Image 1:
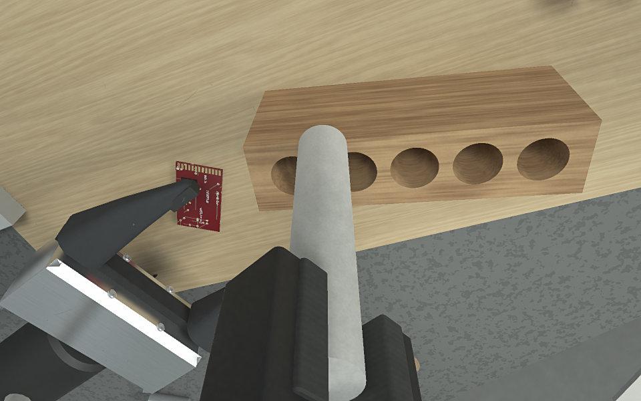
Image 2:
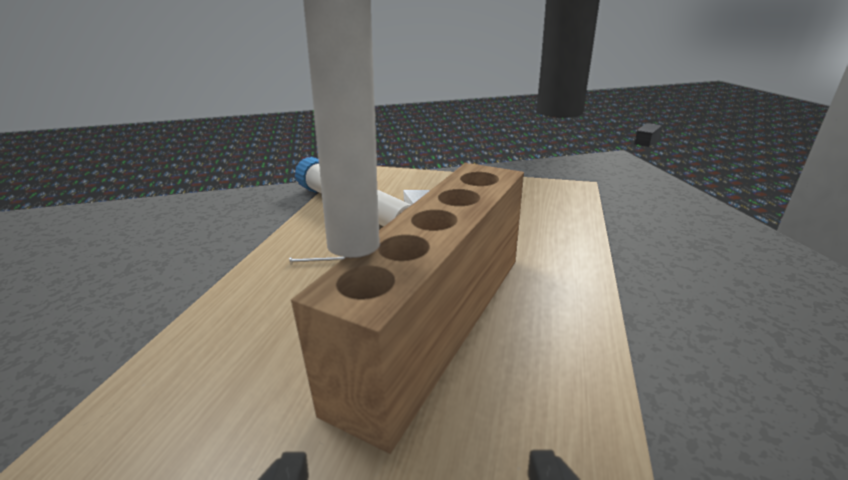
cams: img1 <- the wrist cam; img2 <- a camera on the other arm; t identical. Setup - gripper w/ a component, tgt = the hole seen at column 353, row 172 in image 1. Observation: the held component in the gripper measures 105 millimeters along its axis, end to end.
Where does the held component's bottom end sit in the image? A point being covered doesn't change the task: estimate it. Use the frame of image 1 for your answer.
[322, 146]
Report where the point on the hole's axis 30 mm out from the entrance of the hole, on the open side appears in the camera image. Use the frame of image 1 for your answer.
[352, 215]
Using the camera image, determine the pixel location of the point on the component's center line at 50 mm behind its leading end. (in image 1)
[322, 225]
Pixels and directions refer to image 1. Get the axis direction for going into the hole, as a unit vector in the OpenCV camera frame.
[0.06, -0.60, 0.79]
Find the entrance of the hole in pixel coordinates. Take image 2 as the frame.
[403, 247]
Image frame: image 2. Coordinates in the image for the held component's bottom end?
[353, 244]
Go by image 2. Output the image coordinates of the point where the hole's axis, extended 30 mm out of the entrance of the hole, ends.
[400, 175]
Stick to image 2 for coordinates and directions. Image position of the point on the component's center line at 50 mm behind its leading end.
[344, 111]
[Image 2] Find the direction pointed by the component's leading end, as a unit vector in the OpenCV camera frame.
[-0.01, 0.89, 0.45]
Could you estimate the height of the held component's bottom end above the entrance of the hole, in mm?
3.2 mm
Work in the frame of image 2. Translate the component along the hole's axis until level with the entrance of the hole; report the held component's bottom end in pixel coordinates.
[354, 251]
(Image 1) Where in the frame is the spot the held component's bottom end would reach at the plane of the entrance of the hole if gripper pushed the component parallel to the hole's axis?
[323, 142]
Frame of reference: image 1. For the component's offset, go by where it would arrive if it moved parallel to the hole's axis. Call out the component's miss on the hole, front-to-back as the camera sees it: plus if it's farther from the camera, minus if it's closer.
-13.7 mm
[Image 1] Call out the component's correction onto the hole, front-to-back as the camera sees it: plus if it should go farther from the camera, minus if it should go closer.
+13.7 mm
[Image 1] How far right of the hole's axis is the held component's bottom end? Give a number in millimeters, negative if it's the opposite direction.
-13.6
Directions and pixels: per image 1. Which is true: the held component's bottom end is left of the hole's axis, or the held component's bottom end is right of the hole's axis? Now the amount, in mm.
Left, 13.6 mm
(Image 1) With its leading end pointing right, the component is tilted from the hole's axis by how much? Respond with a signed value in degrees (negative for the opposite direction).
-4
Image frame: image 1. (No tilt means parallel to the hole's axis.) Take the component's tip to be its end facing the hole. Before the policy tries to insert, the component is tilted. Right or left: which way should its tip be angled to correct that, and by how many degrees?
Right, 4 degrees
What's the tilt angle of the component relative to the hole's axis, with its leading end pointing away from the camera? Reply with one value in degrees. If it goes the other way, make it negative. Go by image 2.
-2
